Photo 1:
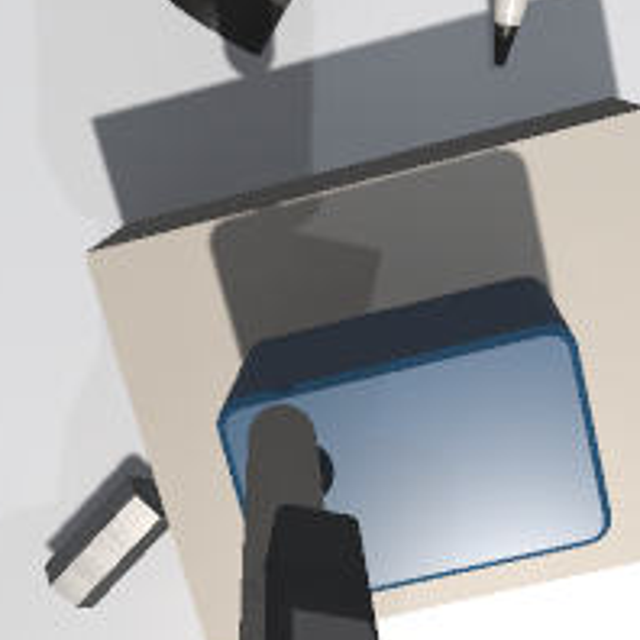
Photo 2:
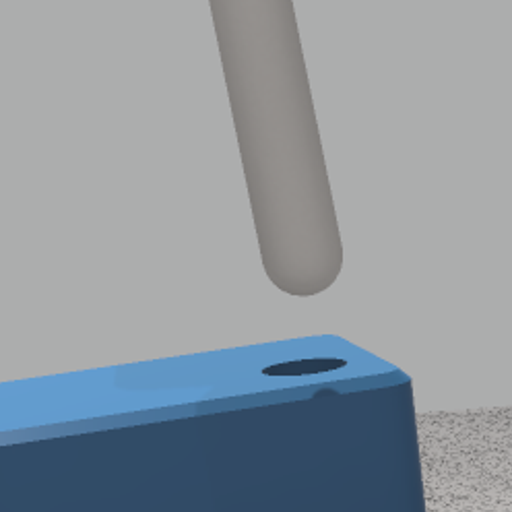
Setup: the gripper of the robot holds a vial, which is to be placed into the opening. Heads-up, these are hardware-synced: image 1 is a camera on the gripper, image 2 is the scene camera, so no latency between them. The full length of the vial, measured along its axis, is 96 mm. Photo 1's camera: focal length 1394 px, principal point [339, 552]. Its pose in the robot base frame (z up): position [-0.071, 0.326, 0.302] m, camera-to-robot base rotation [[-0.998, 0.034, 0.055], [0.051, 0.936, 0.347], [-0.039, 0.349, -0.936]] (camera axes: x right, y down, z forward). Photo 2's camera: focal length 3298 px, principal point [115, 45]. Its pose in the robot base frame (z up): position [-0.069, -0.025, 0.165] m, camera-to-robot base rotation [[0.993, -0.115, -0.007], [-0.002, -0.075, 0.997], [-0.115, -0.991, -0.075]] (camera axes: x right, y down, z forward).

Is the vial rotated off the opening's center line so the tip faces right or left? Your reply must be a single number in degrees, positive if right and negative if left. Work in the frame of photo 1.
-5
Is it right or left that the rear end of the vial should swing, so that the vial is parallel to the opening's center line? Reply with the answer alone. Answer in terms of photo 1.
left
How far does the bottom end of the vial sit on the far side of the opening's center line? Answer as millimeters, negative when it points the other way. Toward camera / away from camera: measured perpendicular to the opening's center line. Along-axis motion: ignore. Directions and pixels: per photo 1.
-9.4
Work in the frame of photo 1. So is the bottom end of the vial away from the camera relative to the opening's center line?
no
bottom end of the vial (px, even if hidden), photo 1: [281, 428]
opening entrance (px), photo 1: [299, 472]
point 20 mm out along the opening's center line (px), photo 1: [290, 513]
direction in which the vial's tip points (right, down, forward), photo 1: [-0.05, -0.38, 0.92]
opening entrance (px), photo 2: [304, 367]
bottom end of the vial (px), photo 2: [310, 294]
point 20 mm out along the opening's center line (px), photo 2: [286, 212]
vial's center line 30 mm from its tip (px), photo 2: [262, 57]
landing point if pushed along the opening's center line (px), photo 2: [320, 380]
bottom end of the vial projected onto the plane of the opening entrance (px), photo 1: [287, 410]
